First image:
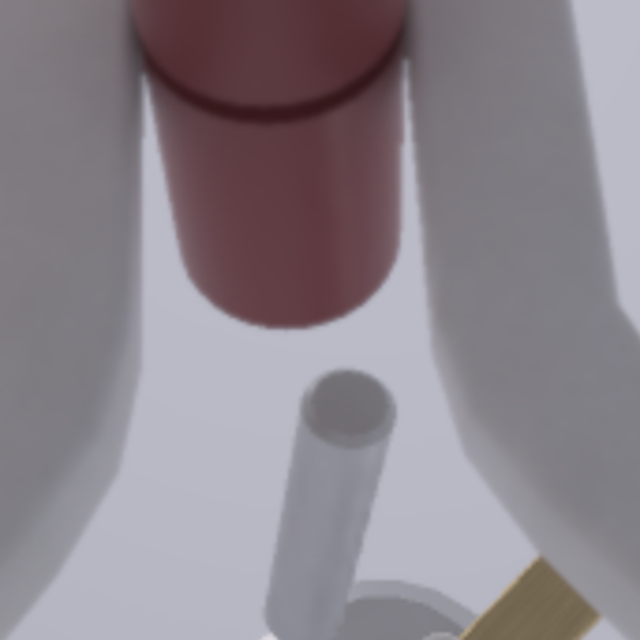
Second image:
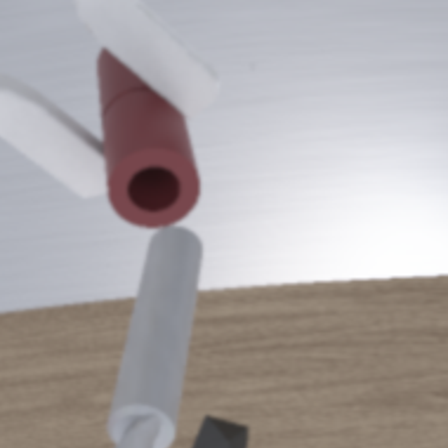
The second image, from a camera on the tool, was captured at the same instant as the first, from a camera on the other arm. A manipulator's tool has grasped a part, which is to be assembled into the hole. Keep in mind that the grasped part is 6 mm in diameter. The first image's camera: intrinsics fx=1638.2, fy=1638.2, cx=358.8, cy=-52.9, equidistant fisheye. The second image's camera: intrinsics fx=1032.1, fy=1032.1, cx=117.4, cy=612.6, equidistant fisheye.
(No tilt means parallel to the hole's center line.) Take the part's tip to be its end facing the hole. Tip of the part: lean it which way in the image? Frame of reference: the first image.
Left
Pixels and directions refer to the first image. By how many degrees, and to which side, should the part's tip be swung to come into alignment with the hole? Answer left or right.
8 degrees, left
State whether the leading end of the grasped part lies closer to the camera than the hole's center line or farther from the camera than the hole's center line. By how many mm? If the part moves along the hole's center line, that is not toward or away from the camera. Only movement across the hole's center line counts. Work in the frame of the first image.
Closer, 1.5 mm
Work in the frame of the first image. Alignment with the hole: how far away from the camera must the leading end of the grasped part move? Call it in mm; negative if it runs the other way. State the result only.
1.5
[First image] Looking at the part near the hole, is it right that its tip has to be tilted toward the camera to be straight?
Yes
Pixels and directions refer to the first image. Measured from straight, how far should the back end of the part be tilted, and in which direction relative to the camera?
8°, away from the camera
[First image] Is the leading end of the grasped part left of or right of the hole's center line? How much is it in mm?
Right, 2.8 mm
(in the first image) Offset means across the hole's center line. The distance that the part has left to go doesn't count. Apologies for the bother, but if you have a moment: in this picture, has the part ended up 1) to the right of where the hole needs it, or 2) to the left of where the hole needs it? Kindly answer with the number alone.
1
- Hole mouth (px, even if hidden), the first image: [289, 231]
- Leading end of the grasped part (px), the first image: [349, 402]
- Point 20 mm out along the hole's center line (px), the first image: [304, 393]
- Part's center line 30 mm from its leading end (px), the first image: [304, 610]
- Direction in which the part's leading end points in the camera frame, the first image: [0.12, -0.75, -0.65]
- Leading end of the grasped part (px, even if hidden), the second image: [176, 246]
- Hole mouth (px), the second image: [154, 189]
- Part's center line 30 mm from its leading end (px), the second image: [142, 424]
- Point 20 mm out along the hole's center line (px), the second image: [167, 275]
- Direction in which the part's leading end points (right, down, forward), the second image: [0.14, -0.79, 0.60]
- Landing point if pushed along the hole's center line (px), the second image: [162, 168]
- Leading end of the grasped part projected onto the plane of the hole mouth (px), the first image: [344, 252]
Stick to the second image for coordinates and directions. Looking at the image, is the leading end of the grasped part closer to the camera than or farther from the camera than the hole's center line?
Closer
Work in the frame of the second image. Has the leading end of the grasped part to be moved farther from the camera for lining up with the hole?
Yes
